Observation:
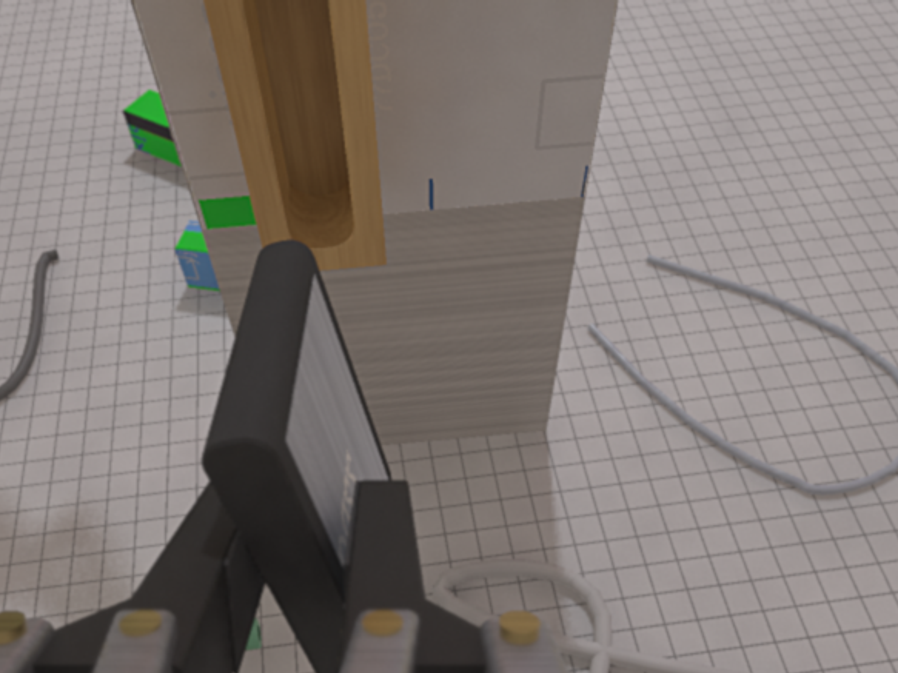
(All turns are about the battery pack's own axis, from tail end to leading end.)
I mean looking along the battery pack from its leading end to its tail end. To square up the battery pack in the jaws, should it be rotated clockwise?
no

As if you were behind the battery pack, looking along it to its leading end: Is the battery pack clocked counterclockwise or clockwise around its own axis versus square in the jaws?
counterclockwise
